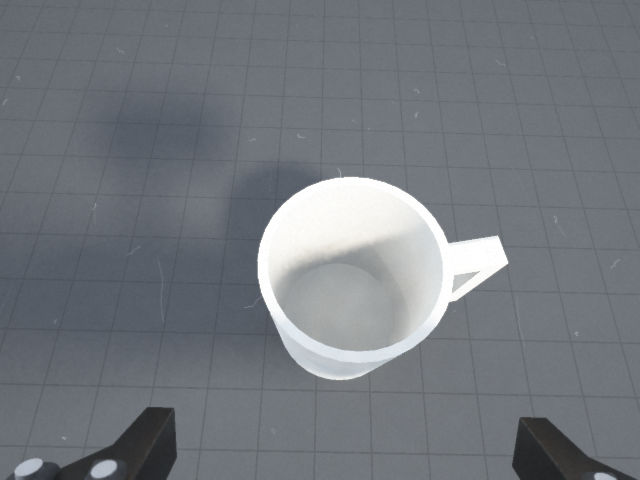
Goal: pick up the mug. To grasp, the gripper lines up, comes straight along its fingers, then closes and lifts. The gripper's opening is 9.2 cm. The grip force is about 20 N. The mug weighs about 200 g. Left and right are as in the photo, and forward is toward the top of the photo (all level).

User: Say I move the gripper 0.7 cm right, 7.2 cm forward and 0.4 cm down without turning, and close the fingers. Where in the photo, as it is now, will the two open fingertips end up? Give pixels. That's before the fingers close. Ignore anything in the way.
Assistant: (229, 204) and (490, 213)

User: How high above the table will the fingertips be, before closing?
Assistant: 10.2 cm

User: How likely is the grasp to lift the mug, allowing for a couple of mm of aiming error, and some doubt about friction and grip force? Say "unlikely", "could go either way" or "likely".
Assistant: unlikely

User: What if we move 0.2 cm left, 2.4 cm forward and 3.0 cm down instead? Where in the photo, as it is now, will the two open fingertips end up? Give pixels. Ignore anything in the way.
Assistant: (207, 355) and (458, 362)

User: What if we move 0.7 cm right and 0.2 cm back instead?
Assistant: (202, 442) and (543, 451)
